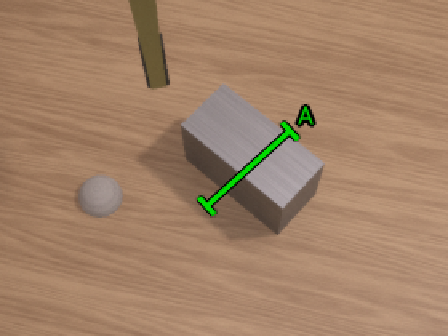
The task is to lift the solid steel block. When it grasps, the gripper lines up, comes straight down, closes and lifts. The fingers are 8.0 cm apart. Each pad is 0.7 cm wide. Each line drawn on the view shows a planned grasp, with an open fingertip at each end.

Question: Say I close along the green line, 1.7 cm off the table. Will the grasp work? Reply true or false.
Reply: true
